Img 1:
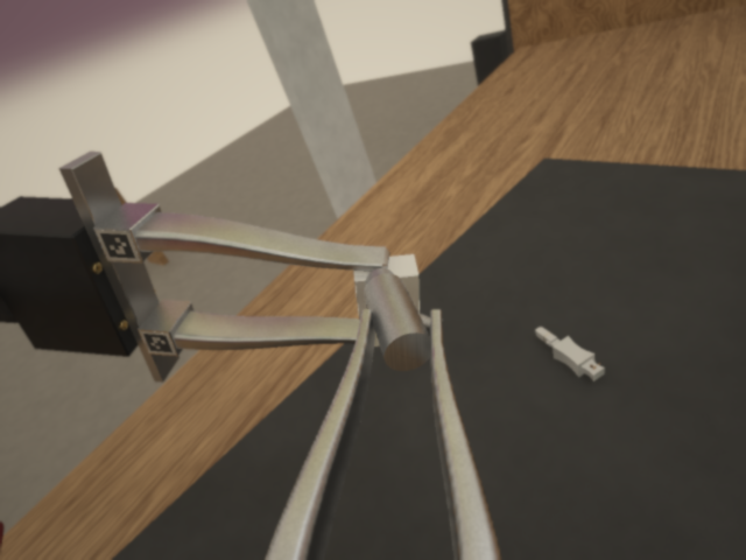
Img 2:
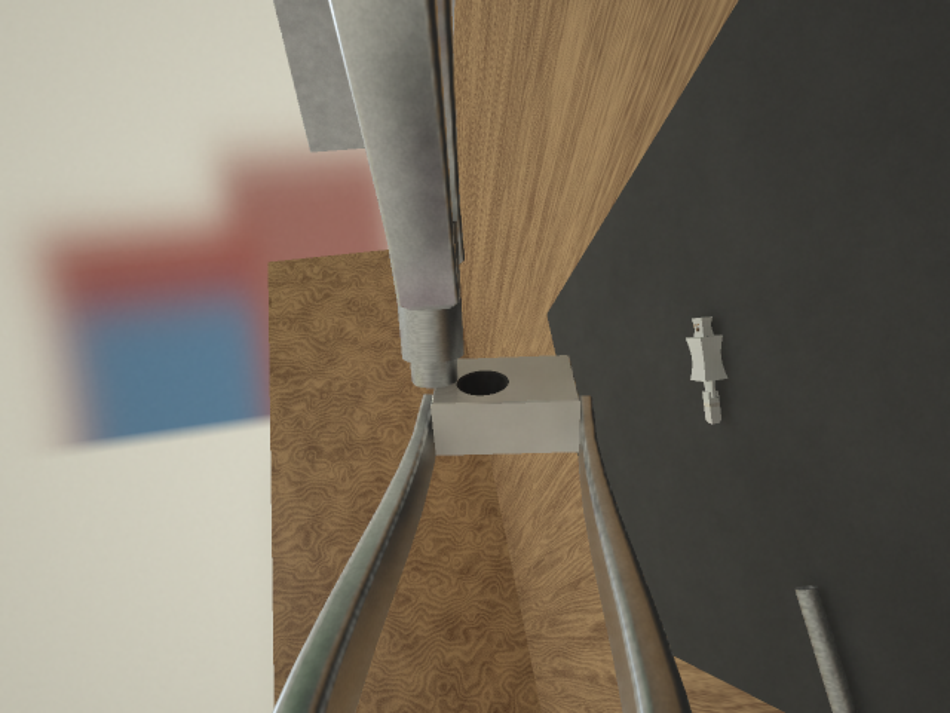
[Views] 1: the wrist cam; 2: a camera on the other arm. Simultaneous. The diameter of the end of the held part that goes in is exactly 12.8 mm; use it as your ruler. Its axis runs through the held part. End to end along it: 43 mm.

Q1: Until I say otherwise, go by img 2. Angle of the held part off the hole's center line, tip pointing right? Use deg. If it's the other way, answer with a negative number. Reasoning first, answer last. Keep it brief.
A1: Tip at (435, 380)
10 mm back along its center line: (432, 345)
If it were straight, that would be at (431, 348)
The difference has a component of 0.8 px right
At about 3.72 px/mm, that's 0.8 / 3.72 = 0.2 mm
Its back end leans asin(0.2 / 10) = 1° that way, so its tip points left
Answer: -1

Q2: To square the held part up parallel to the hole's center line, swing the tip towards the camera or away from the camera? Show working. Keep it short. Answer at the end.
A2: If it were straight, the held part would be seen about 62° from end-on
It's seen about 72° from end-on
Its back end leans 72 - 62 = 10° away from the camera, so its tip points towards the camera
Answer: away

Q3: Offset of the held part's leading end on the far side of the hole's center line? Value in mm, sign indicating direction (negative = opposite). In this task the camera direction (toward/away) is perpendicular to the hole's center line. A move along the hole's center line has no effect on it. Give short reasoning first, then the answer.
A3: Img 2: tip at (435, 380), hole at (482, 382)
Img 1: tip at (380, 280), hole at (382, 303)
Let g be the gap along the axis, d the offset away from img 2's camera, and s the offset to the right in img 2
s ≈ -13.0 mm
In img 2 it looks 1.3 mm out along the axis: 0.88 g + 0.47 d + 0.02 s = 1.3
In img 1 it looks -0.2 mm across the axis (right is positive): 1.0 d + 0.1 s = -0.2
Solving: g = 1.2 mm, d = 1.1 mm
Answer: 1.1
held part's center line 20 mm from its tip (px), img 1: (392, 310)
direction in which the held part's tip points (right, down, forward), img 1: [-0.22, -0.55, 0.81]
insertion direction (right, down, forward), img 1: [-0.05, -0.57, 0.82]
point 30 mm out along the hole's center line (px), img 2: (476, 278)
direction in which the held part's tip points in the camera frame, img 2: [0.05, 0.97, 0.26]
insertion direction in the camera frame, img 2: [0.06, 0.91, 0.42]
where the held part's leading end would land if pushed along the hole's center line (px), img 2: (435, 384)
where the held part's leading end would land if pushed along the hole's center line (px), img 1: (379, 278)

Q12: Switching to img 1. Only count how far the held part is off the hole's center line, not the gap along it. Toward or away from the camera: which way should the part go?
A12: Away from the camera

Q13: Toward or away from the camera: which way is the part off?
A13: Toward the camera
